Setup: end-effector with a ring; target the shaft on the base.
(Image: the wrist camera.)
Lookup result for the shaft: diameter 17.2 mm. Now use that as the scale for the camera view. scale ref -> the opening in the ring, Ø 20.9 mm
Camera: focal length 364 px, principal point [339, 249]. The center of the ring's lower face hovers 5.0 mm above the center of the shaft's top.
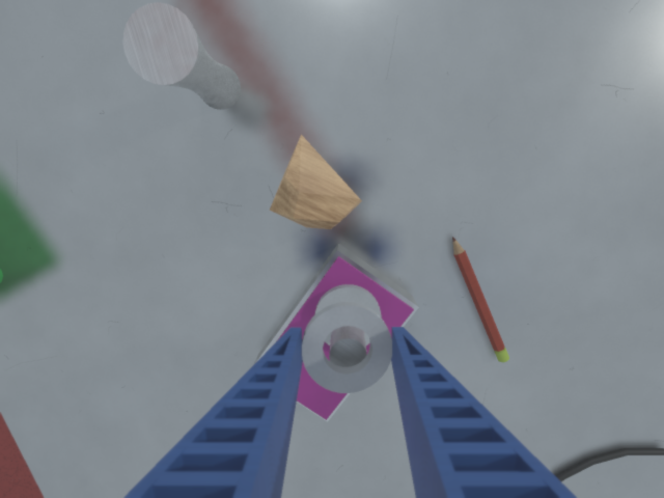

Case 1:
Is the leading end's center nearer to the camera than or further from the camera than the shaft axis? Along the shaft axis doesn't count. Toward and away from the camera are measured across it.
Nearer
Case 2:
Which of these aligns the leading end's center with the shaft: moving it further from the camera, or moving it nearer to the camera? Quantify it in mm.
Further, 8.1 mm
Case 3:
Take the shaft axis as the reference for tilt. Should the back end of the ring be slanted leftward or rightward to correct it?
It should be slanted leftward.
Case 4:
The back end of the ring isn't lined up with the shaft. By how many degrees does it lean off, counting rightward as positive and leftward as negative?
+5°
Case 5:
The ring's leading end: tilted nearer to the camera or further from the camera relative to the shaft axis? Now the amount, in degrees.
Further, 4°
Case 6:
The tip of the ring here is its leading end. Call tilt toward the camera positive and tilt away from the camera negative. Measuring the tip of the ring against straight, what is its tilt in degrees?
-4°
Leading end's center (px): [346, 344]
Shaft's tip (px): [348, 356]
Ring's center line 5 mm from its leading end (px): [347, 348]
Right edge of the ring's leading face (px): [389, 343]
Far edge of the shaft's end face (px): [348, 373]
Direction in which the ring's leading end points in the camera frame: [-0.07, -0.12, 0.99]
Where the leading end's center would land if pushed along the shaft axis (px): [346, 339]
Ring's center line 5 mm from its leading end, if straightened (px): [346, 349]
